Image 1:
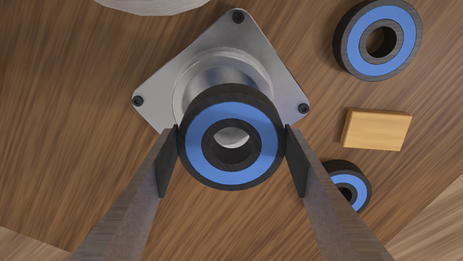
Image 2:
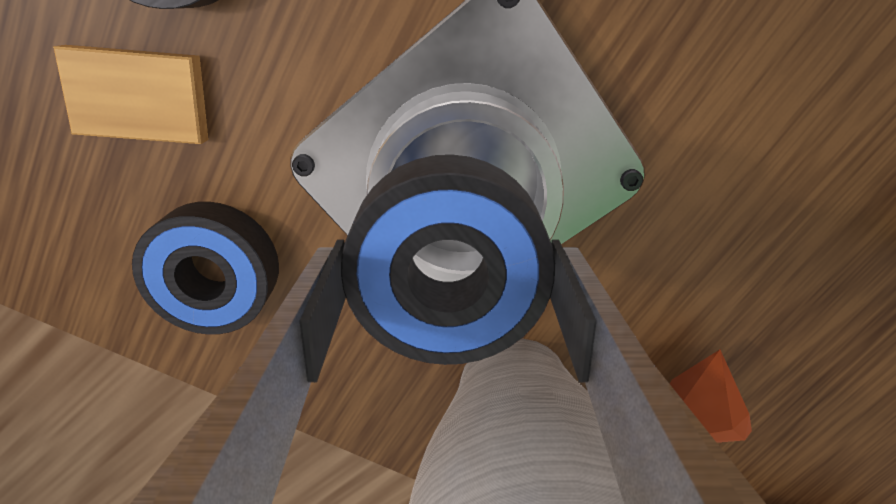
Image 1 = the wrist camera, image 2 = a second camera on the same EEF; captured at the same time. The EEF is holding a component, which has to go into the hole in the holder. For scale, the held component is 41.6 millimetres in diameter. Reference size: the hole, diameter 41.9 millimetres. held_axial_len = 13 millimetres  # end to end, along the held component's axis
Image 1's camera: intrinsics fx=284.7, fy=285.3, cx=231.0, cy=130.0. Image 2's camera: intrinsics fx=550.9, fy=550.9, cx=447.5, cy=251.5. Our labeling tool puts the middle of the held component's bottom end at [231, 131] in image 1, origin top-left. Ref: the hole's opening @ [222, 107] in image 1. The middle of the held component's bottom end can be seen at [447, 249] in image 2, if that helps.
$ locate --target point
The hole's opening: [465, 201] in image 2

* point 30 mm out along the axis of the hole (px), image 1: [220, 132]
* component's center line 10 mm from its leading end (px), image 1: [231, 142]
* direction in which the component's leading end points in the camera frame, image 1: [0.00, -0.42, 0.91]
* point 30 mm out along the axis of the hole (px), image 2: [469, 248]
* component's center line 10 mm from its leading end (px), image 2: [448, 269]
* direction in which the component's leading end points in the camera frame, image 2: [0.00, -0.42, 0.91]
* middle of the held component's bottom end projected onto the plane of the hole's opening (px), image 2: [447, 202]
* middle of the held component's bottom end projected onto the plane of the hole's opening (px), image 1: [231, 107]
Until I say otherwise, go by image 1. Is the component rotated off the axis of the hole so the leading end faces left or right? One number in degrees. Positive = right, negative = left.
0
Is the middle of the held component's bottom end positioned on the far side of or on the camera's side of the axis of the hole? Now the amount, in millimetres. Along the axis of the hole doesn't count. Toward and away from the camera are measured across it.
0.4 mm to the camera's side
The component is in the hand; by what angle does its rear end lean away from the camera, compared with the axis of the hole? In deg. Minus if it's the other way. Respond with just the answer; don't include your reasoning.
0
